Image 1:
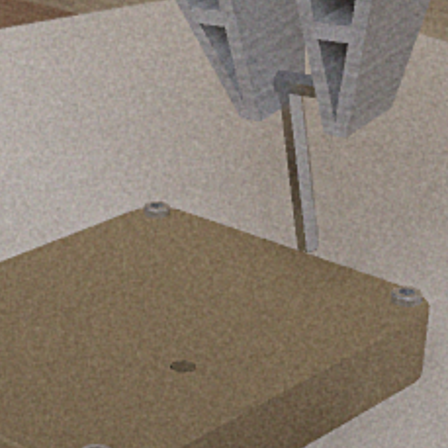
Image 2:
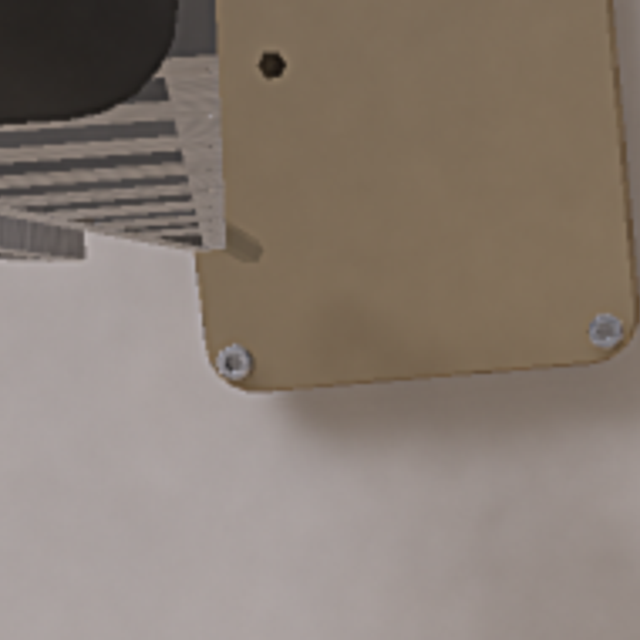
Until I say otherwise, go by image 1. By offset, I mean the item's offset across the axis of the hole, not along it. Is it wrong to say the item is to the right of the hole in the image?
No
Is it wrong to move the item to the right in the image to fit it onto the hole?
Yes
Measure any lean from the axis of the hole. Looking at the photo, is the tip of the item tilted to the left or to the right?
To the right.
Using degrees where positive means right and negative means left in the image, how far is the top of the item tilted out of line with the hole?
-9°
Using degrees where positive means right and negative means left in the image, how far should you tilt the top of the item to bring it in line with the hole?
9°
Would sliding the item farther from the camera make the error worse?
Yes
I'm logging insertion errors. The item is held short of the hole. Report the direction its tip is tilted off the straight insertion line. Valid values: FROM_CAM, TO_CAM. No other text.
FROM_CAM
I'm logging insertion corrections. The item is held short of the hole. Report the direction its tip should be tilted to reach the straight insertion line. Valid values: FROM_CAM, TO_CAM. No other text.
TO_CAM
